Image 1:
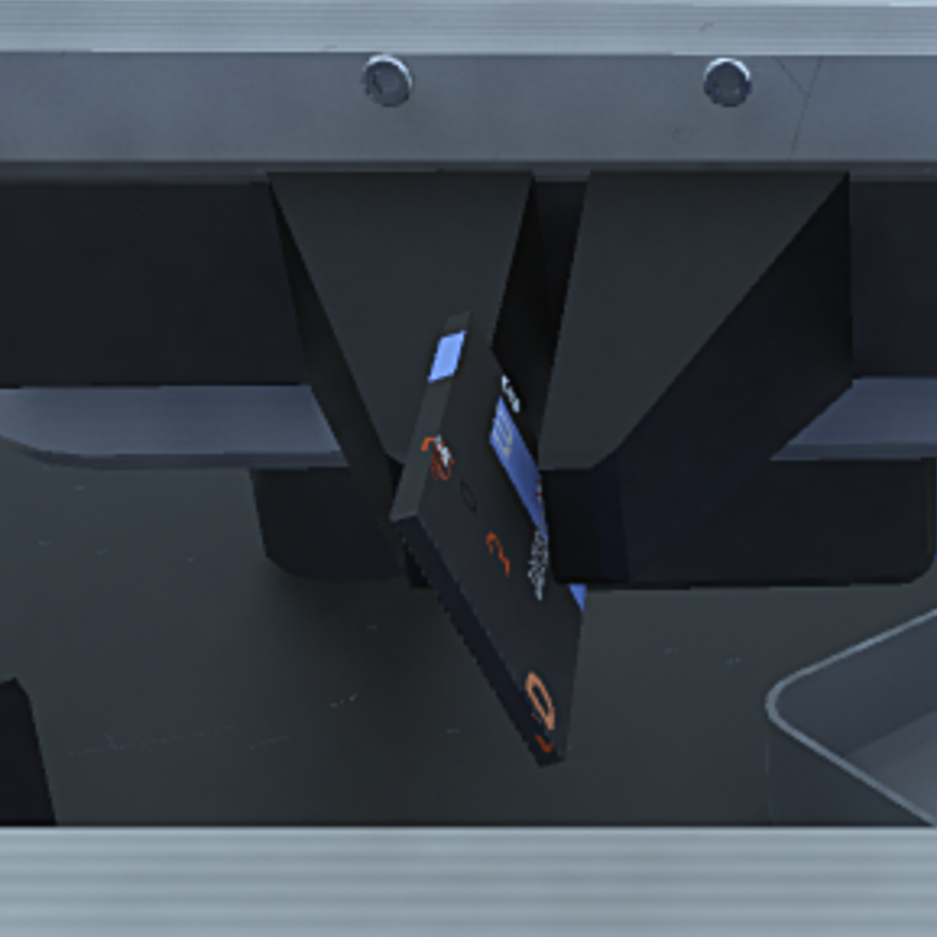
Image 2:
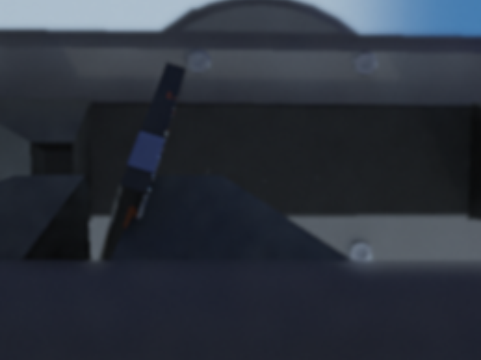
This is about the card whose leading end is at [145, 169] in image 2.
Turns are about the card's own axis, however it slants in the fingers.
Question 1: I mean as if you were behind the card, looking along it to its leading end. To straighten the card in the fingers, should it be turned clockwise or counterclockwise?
counterclockwise
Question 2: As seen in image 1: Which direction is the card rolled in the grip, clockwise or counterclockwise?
counterclockwise
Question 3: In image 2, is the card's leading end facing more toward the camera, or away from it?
away
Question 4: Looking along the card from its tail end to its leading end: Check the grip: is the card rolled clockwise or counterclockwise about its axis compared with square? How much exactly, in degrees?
clockwise, 18°
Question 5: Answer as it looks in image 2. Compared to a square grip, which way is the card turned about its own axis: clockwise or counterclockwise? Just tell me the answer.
clockwise
